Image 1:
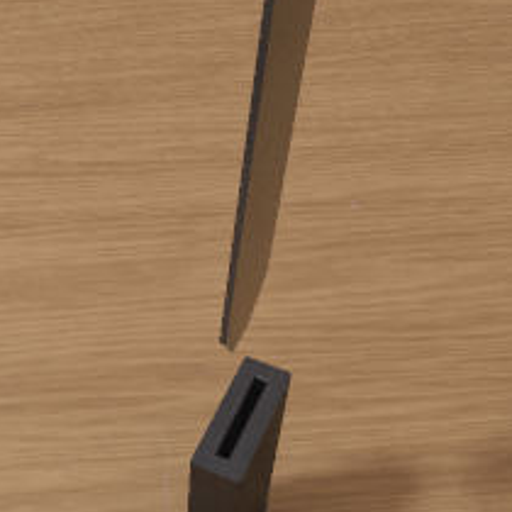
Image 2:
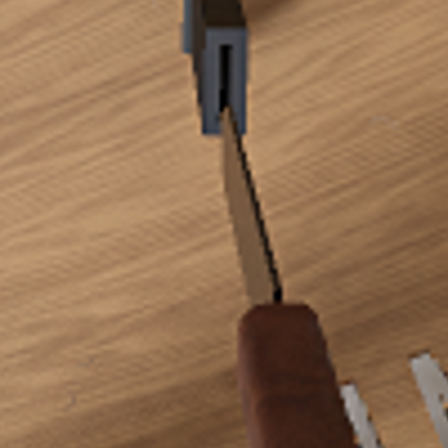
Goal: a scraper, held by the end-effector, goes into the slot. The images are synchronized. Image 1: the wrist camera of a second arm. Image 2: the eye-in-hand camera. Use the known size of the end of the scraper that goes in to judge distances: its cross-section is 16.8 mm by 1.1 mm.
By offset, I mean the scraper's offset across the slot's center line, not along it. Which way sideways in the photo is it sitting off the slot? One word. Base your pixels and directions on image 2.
left

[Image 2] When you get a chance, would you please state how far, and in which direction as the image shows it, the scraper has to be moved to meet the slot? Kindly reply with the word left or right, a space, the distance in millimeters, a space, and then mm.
right 2 mm
